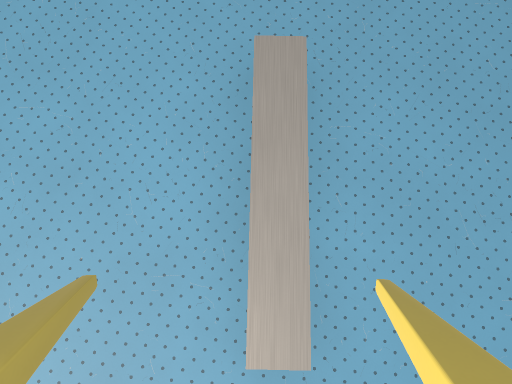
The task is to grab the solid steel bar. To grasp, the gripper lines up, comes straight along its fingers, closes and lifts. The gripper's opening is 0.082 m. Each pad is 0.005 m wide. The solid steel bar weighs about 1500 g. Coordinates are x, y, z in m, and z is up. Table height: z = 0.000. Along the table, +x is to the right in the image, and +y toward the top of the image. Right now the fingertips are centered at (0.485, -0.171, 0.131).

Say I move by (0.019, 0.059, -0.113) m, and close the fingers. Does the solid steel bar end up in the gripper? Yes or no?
Yes

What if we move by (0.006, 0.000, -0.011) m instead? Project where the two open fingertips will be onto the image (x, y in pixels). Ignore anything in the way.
(129, 281) and (384, 285)

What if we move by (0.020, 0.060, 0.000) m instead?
(175, 95) and (421, 98)

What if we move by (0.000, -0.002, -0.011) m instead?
(110, 287) and (365, 290)
